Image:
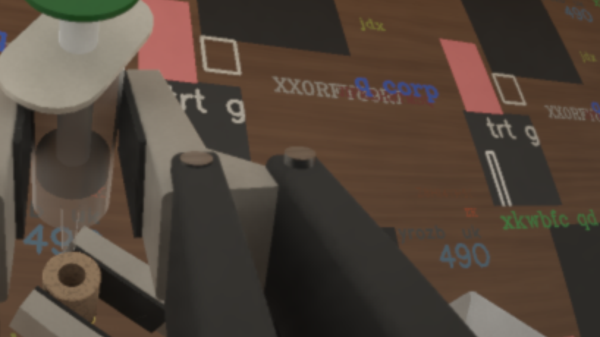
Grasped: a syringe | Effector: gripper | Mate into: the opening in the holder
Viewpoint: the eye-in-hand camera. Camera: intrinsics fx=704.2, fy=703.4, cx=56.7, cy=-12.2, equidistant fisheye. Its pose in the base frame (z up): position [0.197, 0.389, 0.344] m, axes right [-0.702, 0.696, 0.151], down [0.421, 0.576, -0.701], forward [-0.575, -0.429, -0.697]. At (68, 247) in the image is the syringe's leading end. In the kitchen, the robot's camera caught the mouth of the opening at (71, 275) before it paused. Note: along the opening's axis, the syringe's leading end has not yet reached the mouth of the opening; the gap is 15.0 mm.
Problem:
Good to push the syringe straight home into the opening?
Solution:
Not yet. Move the syringe 1.4 mm right. Then push it straight in.
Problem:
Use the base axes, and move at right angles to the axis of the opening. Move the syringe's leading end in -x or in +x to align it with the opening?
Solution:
-x
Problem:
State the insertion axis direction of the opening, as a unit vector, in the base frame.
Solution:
[0.00, 0.19, -0.98]
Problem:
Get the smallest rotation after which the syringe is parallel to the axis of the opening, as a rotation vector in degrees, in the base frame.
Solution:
[0, 0, 0]
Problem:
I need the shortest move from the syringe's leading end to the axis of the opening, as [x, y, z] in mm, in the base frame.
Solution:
[-0.9, 1.0, 0.2]
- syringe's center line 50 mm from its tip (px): (74, 119)
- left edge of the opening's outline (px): (57, 274)
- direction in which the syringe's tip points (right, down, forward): [-0.02, 0.80, 0.60]
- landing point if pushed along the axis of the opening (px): (66, 275)
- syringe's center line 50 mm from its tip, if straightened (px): (74, 119)
